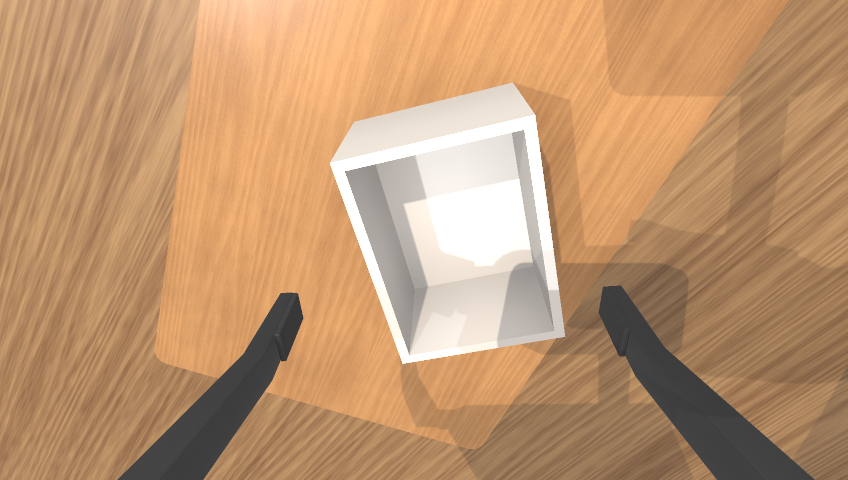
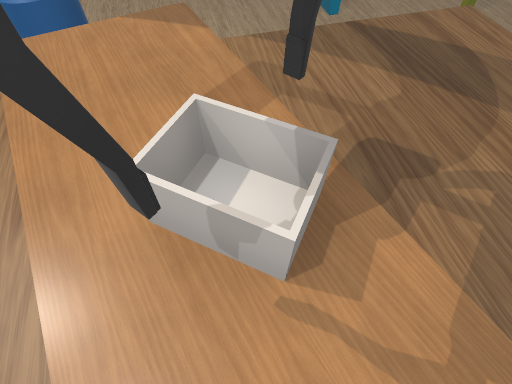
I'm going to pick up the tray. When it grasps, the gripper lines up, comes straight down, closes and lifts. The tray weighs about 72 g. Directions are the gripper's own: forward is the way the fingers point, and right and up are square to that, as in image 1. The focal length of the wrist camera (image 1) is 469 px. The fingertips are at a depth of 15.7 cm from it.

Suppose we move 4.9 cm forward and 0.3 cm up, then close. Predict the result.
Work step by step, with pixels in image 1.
Open fingertips: [329, 228] and [566, 221]
Their height above the table: 2.5 cm
Way in: clear.
The fingers overlap it by 2.6 cm from their tips.
Width at the pads: 7.1 cm
Once gripped, the pads press on it about 10° from head-on.
Weight: about 72 g
Center of mass: [456, 221], 0.3 cm horizontally from the middle of where it's gripped
The pads can hold that.
Answer: It's held firmly, and lifts cleanly.

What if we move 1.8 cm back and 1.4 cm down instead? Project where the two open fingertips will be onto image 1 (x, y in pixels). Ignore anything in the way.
[294, 374] and [610, 370]

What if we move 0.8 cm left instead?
[277, 305] and [575, 300]
